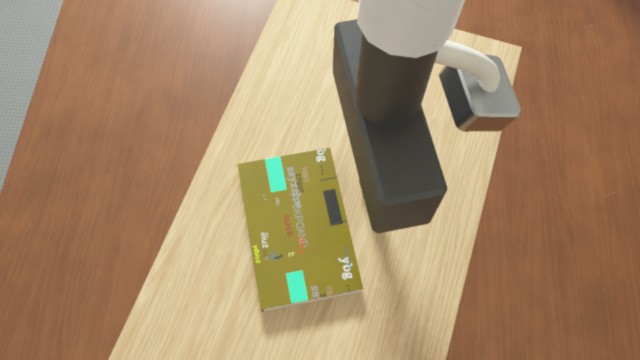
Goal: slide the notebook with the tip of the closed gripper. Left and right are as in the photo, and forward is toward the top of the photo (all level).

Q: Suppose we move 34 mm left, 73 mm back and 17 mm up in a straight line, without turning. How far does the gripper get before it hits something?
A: All the way
